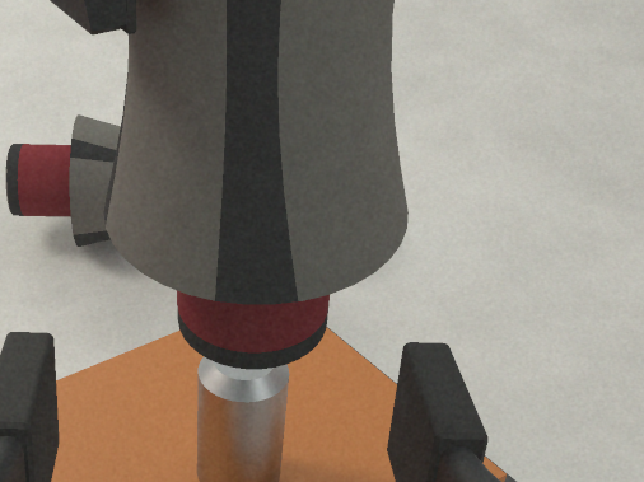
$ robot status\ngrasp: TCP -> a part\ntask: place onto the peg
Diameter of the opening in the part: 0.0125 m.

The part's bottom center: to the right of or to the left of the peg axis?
Right

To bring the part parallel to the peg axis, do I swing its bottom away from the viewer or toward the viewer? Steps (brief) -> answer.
Bottom at (252, 318)
30 mm back along its center line: (258, 89)
If it were straight, that would be at (265, 79)
The difference has a component of 9.8 px toward the viewer
At about 4.4 px/mm, that's 9.8 / 4.4 = 2.2 mm
Its tail end leans asin(2.2 / 30) = 4° that way, so its bottom points away from the viewer
=> Toward

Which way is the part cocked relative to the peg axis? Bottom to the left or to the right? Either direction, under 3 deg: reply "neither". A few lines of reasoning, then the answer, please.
Bottom at (252, 318)
30 mm back along its center line: (258, 89)
If it were straight, that would be at (265, 79)
The difference has a component of 6.8 px to the left
At about 10.23 px/mm, that's 6.8 / 10.23 = 0.7 mm
Its tail end leans asin(0.7 / 30) = 1° that way, so its bottom points to the right
=> neither

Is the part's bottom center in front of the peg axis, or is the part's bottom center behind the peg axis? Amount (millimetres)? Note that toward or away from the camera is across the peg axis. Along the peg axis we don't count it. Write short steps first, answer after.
Bottom at (252, 318), peg at (244, 359)
Gap along the axis ≈ 12.6 mm
Pushed straight on, it lands at (247, 396)
Its miss has a component of 36.9 px toward the viewer
Scale that way ≈ 5.12 px/mm
Offset = 36.9 / 5.12 = 7.2 mm
=> 7.2 mm in front

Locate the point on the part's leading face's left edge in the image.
(178, 315)

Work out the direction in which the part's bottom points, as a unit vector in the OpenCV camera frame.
[0.01, 0.72, 0.69]

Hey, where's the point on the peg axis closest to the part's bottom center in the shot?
(248, 282)
